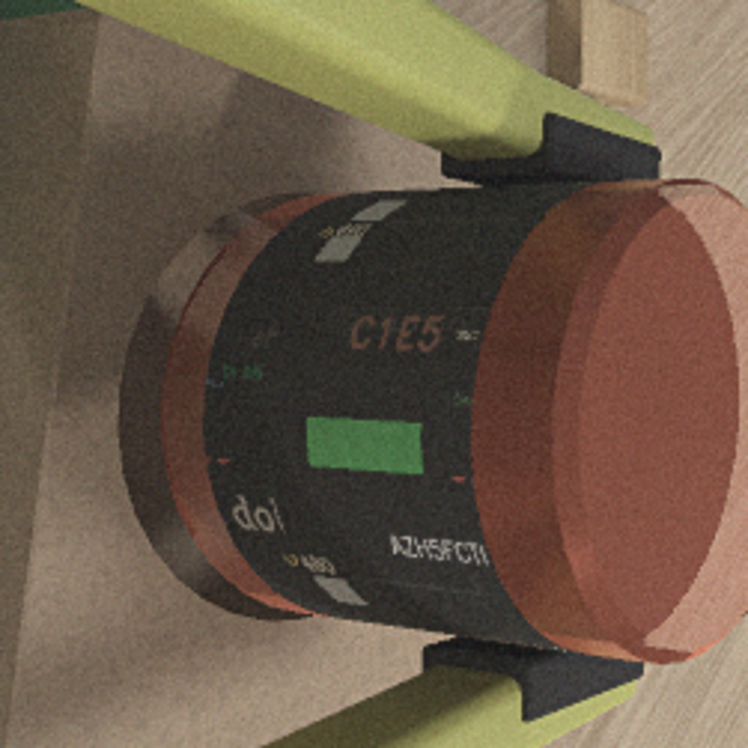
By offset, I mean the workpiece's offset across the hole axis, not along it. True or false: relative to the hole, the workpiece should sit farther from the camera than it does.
True

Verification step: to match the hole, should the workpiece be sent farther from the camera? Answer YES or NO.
YES

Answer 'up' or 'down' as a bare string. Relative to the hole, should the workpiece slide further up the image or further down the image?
down

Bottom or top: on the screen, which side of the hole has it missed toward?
top

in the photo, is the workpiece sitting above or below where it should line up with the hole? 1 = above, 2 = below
1
